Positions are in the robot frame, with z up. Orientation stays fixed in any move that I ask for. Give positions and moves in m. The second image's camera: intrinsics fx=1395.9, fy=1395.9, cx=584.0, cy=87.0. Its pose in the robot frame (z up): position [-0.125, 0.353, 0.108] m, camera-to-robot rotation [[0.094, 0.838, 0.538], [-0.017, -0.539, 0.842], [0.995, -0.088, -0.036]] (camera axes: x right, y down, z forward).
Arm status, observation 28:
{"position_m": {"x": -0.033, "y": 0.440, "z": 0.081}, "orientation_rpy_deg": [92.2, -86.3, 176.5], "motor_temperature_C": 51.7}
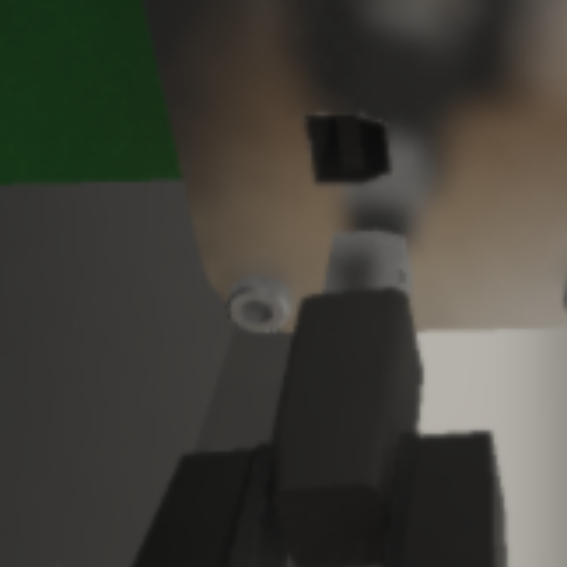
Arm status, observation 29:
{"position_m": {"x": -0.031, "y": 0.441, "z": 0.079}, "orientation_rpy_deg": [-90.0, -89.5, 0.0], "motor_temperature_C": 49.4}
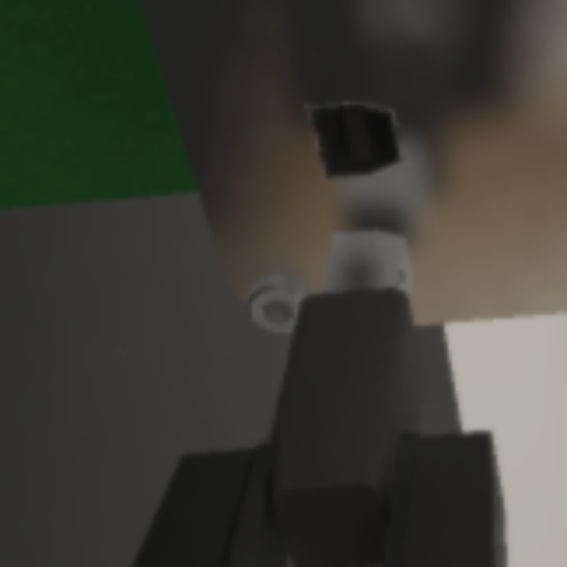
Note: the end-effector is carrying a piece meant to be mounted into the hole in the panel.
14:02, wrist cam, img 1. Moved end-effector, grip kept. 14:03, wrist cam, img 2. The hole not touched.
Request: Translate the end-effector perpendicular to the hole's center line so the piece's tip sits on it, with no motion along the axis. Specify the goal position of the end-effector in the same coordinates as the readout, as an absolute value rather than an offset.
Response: {"x": -0.045, "y": 0.441, "z": 0.079}
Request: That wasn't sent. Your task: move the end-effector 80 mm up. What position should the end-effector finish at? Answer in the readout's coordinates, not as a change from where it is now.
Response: {"x": -0.031, "y": 0.441, "z": 0.159}
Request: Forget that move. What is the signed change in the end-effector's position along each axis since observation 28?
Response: {"x": 0.002, "y": 0.001, "z": -0.002}
